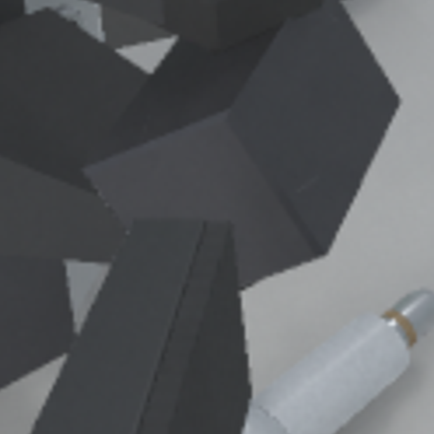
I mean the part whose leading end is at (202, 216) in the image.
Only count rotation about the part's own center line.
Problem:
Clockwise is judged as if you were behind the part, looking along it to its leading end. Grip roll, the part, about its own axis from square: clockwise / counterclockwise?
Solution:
Clockwise
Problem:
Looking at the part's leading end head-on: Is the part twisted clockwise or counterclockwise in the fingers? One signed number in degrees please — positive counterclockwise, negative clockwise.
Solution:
29
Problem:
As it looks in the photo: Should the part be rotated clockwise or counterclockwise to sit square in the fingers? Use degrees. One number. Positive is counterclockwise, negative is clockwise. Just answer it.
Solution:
-29
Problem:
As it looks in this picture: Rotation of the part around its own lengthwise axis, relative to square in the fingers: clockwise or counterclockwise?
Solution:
Counterclockwise
